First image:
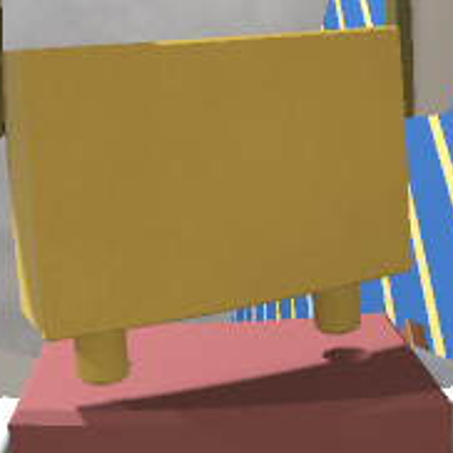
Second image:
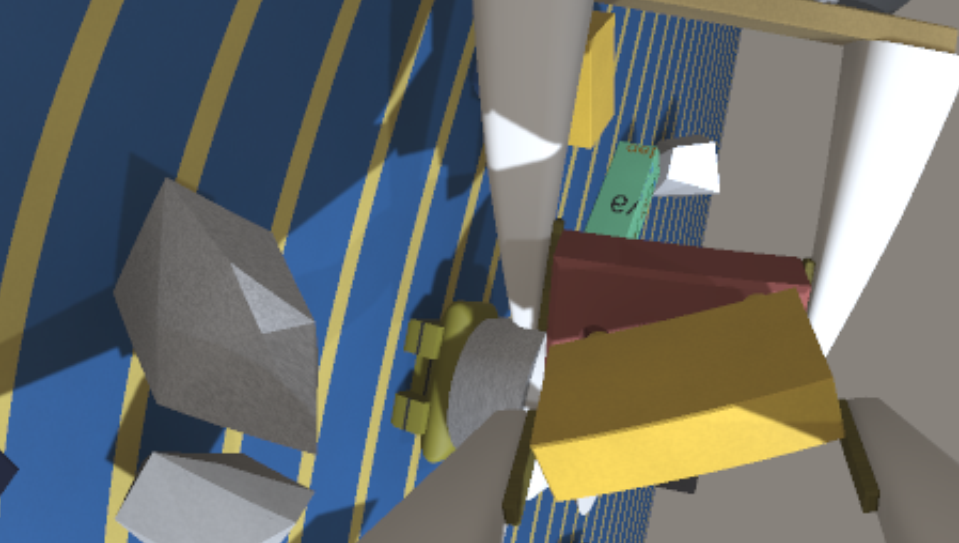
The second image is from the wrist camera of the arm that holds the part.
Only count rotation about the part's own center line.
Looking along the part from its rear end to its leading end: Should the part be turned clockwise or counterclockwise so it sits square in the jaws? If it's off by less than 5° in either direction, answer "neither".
clockwise
